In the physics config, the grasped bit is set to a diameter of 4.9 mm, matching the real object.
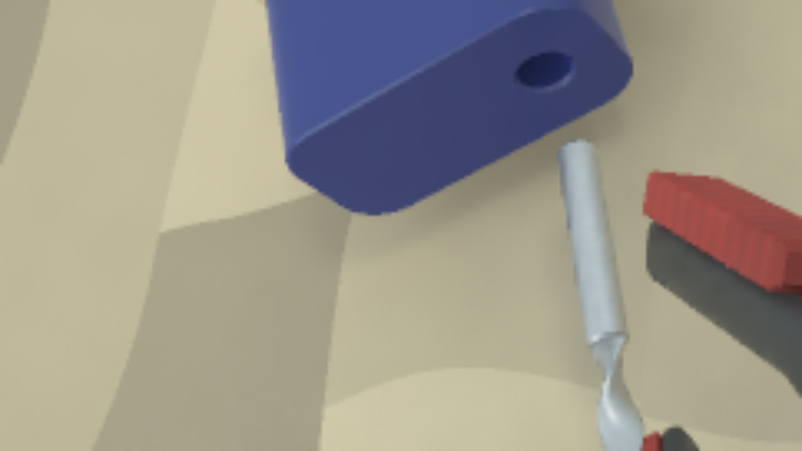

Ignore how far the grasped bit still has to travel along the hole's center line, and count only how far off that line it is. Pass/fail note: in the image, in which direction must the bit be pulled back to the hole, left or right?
Left

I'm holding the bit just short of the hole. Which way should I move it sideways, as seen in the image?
Left.

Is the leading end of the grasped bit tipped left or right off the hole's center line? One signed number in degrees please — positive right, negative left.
5

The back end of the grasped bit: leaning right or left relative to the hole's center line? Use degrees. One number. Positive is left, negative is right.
5

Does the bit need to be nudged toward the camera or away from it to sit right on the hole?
Toward it

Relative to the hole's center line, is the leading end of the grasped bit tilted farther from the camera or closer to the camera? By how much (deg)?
Closer, 2 degrees
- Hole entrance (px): [545, 72]
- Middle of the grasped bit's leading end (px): [576, 149]
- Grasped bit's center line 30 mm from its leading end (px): [614, 383]
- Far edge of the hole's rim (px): [549, 89]
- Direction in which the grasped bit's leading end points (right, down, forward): [-0.13, -0.87, 0.47]
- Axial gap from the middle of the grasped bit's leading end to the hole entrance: 10.1 mm
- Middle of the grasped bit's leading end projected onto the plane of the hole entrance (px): [557, 82]
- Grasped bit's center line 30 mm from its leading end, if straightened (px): [638, 374]
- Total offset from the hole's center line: 2.8 mm
